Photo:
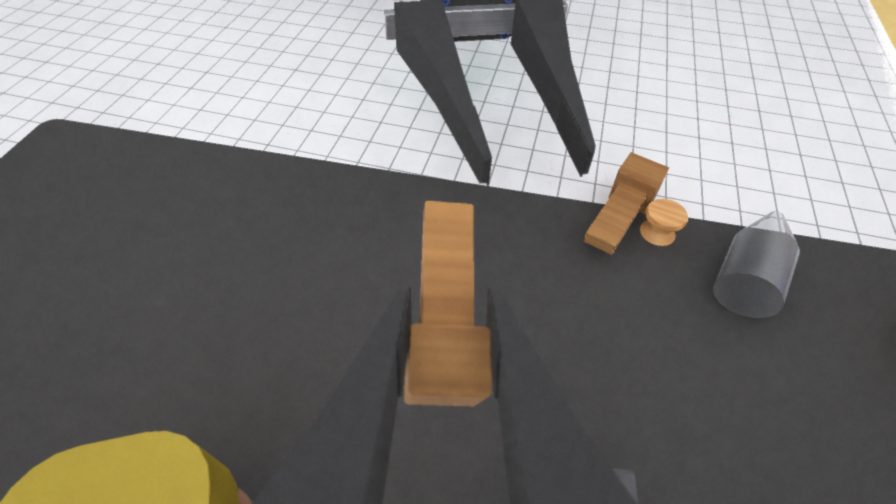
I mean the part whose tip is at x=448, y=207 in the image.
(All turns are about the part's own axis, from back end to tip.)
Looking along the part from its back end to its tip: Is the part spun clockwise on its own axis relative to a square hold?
yes

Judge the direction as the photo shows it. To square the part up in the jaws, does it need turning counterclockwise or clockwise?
counterclockwise

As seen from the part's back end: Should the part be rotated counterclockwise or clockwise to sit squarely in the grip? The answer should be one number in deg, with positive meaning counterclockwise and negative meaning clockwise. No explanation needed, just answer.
7

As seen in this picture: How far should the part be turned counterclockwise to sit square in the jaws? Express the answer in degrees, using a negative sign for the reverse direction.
7
